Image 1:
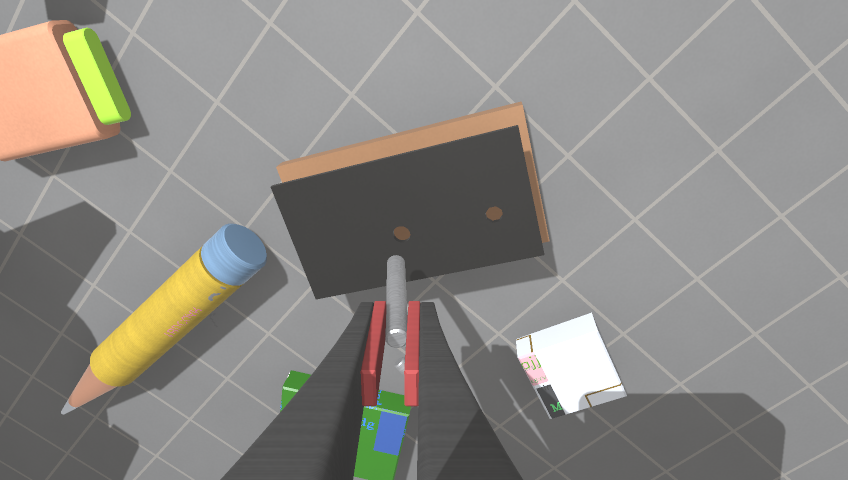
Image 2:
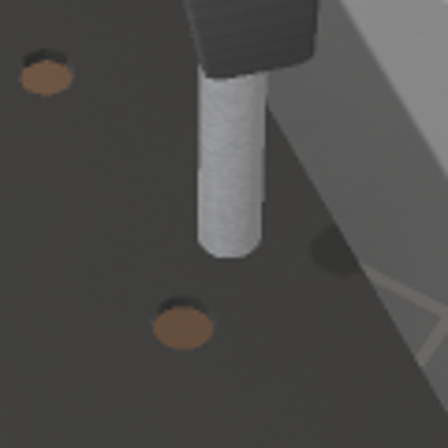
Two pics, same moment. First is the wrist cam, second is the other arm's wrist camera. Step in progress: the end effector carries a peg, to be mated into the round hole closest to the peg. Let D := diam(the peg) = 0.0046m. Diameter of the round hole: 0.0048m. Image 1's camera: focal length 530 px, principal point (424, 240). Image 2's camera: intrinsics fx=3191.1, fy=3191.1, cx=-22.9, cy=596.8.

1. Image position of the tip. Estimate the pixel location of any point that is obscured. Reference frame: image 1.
(396, 262)
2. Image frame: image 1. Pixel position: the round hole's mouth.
(401, 234)
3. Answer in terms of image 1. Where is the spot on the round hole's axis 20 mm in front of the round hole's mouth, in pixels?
(389, 268)
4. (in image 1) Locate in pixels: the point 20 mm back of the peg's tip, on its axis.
(396, 303)
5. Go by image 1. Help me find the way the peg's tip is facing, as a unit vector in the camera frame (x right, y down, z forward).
[-0.05, -0.42, 0.91]
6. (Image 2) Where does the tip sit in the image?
(229, 239)
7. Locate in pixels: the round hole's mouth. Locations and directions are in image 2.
(183, 322)
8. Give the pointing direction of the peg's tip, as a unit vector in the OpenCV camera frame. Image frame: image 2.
[0.05, 0.58, 0.81]
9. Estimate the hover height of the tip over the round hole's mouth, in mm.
10.7
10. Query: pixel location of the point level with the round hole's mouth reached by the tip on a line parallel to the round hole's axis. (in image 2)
(224, 316)
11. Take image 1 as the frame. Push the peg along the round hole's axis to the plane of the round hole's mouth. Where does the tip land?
(401, 244)
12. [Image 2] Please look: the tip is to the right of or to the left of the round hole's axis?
Right
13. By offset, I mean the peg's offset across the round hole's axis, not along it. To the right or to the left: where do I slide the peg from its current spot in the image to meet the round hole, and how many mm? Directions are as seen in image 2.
To the left, 3.1 mm
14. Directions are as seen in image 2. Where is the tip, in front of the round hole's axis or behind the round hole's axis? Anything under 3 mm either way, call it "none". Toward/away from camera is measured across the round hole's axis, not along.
none
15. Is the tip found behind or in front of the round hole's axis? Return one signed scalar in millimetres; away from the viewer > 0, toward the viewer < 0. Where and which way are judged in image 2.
0.7
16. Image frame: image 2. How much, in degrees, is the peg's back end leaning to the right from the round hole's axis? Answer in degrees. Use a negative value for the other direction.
-2
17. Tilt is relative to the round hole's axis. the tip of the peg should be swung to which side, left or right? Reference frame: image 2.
left
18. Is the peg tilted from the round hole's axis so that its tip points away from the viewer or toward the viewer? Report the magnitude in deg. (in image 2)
9° toward
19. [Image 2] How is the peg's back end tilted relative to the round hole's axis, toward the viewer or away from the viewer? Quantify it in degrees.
9° away
